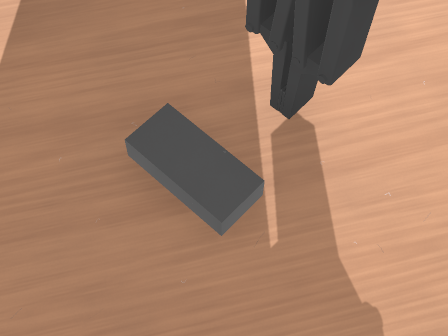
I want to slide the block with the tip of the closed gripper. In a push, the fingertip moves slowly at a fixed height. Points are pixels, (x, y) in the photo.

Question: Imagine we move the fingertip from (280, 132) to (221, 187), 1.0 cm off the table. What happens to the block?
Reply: It slides, and turns clockwise by about 35° (seen from above).
